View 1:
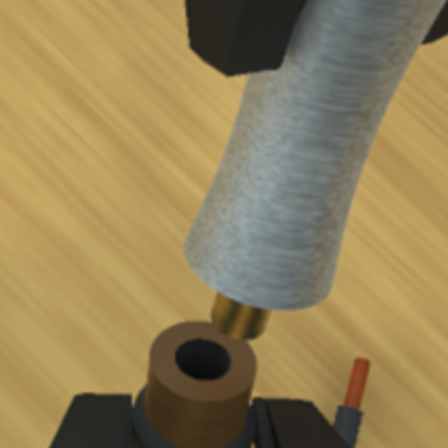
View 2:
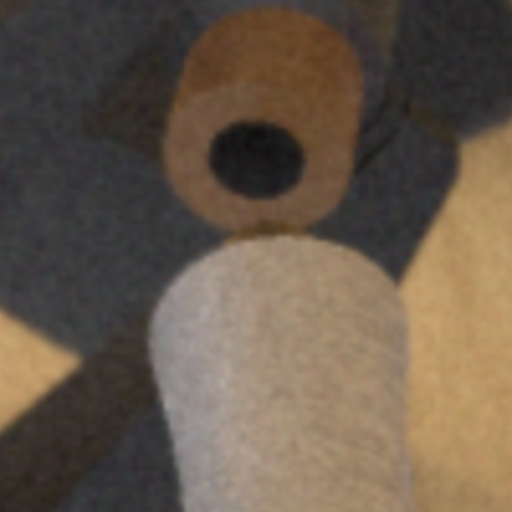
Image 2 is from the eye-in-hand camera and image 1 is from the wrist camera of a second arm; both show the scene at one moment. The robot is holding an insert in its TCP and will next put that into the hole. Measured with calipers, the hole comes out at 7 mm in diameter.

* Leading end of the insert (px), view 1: (237, 322)
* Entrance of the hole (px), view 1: (202, 359)
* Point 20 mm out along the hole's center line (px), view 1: (222, 238)
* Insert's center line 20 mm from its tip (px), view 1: (286, 179)
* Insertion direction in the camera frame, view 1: [0.01, 0.74, 0.67]
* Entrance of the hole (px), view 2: (256, 160)
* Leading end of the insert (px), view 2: (269, 256)
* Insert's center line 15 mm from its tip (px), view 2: (285, 399)
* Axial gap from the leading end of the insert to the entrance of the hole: 0.0077 m
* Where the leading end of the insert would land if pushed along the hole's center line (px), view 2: (282, 192)
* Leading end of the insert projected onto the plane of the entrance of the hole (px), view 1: (228, 365)

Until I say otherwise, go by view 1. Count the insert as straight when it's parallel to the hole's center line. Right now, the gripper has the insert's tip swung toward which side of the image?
Left

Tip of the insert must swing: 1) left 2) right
2

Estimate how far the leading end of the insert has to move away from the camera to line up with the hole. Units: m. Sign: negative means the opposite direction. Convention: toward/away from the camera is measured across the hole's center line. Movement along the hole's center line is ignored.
0.0002

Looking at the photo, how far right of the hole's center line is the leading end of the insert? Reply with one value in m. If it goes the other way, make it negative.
0.0032

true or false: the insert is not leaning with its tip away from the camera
true

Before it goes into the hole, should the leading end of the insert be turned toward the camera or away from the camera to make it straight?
away

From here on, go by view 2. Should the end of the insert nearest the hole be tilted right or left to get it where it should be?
right

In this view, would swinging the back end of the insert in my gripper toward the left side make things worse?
No
